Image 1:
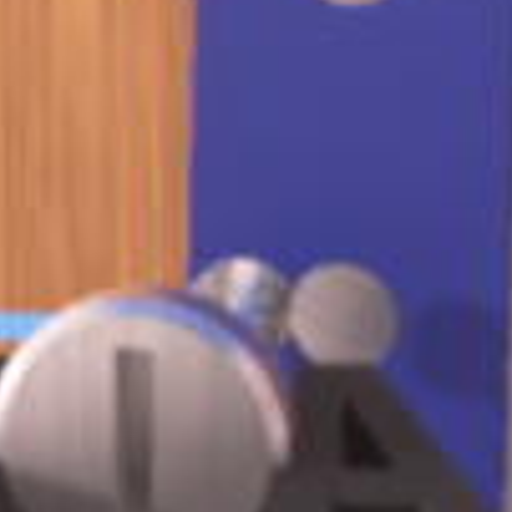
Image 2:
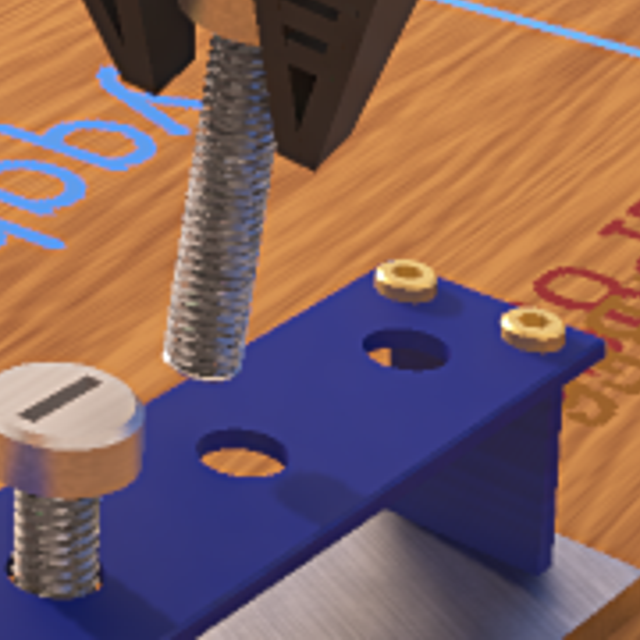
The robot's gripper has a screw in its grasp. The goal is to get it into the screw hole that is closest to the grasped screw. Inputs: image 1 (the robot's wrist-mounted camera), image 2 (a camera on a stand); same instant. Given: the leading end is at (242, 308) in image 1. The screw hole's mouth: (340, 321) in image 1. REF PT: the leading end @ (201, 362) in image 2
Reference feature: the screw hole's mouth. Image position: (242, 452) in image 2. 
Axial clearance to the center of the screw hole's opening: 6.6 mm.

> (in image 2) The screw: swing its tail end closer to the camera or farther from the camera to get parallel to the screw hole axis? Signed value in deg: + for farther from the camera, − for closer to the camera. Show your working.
If it were straight, the screw would be seen about 62° from end-on
It's seen about 59° from end-on
Its tail end leans 62 - 59 = 3° closer to the camera, so its leading end points farther from the camera
Answer: 3

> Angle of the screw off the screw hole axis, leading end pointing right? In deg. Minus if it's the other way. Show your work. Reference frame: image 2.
Leading end at (201, 362)
30 mm back along its center line: (243, 91)
If it were straight, that would be at (212, 79)
The difference has a component of 31.7 px right
At about 10.4 px/mm, that's 31.7 / 10.4 = 3.0 mm
Its tail end leans asin(3.0 / 30) = 6° that way, so its leading end points left
Answer: -6

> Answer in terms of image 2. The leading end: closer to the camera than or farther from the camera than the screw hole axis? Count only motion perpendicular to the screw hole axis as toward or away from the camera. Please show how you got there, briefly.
Image 2: leading end at (201, 362), screw hole at (242, 452)
Image 1: leading end at (242, 308), screw hole at (340, 321)
Let g be the gap along the axis, d the offset away from image 2's camera, and s the offset to the right in image 2
s ≈ -4.4 mm
In image 2 it looks 8.1 mm out along the axis: 0.88 g + 0.48 d = 8.1
In image 1 it looks -5.8 mm across the axis (down is positive): -0.98 d + 0.2 s = -5.8
Solving: g = 6.5 mm, d = 5.0 mm
Answer: Farther
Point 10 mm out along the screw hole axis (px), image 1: (315, 343)
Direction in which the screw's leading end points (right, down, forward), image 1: [0.00, 0.04, 1.00]
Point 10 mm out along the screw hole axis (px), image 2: (246, 358)
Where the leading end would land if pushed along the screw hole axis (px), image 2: (198, 422)
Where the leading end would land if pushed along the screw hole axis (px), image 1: (261, 295)

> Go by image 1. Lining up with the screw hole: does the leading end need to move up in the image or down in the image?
Down

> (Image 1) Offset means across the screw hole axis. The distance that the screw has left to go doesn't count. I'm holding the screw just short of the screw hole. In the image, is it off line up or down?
up
